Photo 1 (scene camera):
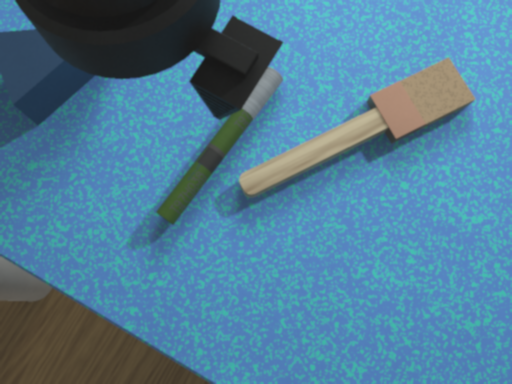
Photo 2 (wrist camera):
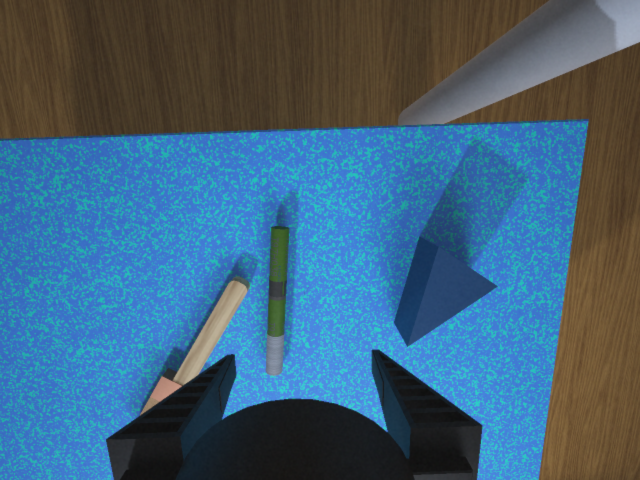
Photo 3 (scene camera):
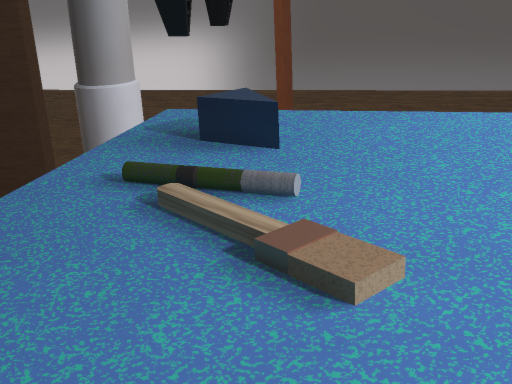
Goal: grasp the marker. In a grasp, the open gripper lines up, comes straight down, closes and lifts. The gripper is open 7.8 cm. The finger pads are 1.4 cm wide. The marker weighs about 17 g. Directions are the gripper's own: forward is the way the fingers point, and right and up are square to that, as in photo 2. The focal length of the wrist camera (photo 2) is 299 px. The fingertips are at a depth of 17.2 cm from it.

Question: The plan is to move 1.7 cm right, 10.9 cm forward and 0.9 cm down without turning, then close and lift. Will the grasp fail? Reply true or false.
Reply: true

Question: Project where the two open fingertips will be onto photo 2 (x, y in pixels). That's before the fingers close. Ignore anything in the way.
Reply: (283, 301) and (366, 298)

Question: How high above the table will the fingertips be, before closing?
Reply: 0.3 cm
